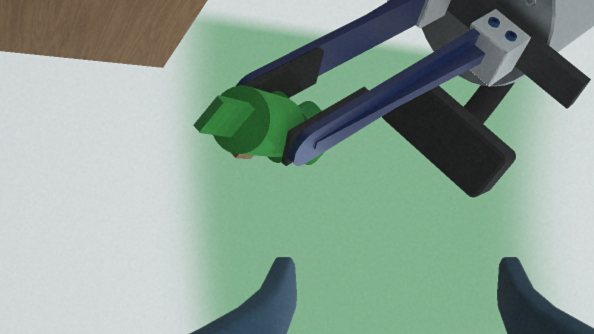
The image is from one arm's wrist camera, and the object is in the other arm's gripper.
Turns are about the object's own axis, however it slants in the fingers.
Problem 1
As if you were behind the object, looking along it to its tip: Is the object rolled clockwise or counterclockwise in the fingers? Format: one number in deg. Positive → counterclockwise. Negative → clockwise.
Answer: 6
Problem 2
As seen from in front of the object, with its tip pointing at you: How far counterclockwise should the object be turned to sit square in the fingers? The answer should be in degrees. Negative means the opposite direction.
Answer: 6
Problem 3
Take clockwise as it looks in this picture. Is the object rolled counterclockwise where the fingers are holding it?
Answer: no
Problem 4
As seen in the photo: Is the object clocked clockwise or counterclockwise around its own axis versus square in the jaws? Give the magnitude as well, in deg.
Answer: clockwise, 6°
